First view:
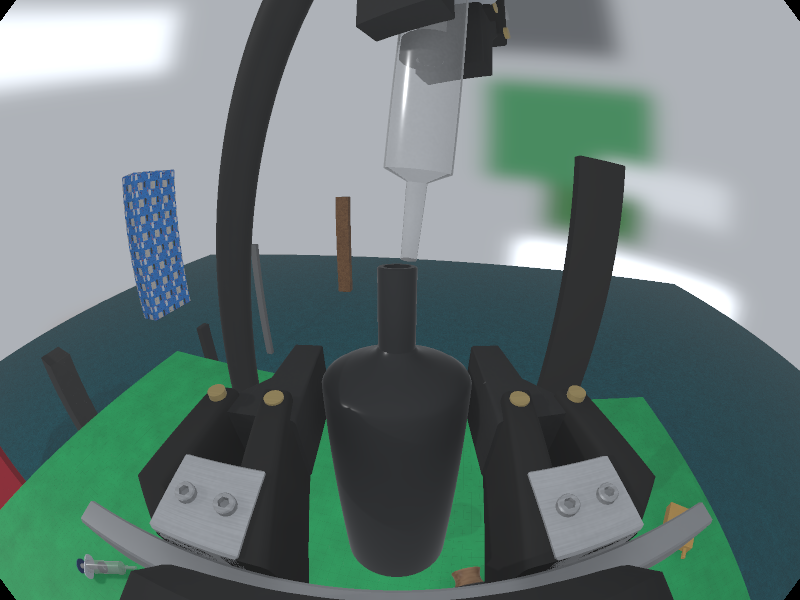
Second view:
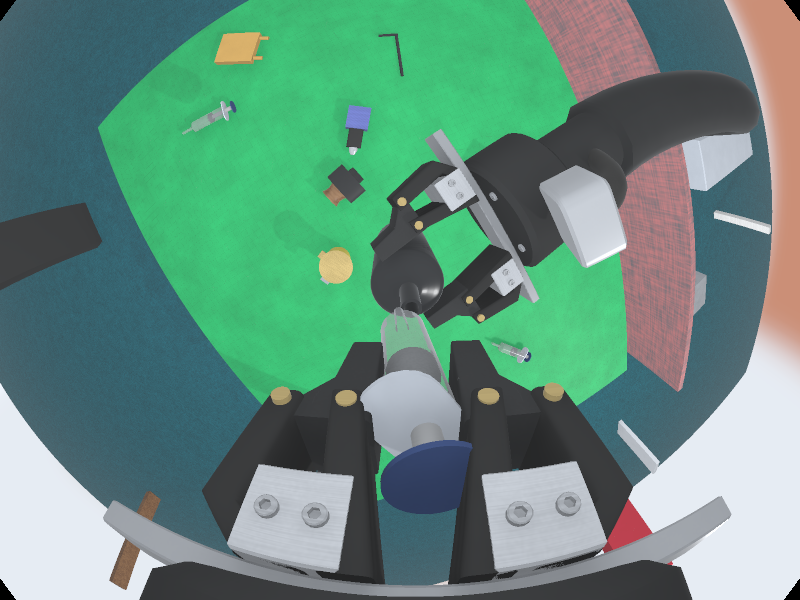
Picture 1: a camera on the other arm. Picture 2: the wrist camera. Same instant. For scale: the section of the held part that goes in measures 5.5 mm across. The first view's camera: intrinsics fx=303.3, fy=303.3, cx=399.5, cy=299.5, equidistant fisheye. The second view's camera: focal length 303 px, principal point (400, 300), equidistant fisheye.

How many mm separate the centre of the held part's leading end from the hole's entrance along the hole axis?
1.0 mm

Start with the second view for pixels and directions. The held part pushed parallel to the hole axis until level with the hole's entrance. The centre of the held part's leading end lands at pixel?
(398, 310)

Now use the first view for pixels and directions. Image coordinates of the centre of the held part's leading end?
(408, 259)

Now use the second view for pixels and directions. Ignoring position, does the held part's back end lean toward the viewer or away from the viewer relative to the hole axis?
toward

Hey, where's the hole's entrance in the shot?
(411, 308)

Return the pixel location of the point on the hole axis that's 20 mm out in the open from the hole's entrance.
(415, 330)

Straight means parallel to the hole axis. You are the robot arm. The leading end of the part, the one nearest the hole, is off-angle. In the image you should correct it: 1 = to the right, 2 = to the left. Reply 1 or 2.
1

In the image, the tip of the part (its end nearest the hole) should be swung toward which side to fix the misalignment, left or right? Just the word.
right

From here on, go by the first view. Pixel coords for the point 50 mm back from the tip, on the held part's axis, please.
(427, 78)

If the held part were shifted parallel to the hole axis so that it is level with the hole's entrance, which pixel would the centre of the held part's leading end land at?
(408, 263)

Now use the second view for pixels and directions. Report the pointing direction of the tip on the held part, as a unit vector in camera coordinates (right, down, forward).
[-0.08, -0.29, 0.95]

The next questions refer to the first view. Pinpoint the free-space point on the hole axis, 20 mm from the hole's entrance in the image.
(397, 187)

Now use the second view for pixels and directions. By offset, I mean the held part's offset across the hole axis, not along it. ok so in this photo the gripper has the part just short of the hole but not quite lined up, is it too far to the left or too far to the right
too far to the left

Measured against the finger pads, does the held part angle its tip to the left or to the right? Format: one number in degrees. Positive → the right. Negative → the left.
-7

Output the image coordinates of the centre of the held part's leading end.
(398, 311)

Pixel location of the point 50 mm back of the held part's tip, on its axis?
(409, 361)

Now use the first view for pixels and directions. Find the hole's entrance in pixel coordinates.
(397, 266)

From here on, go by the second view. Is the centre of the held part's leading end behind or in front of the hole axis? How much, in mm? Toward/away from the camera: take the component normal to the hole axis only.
0.0 mm
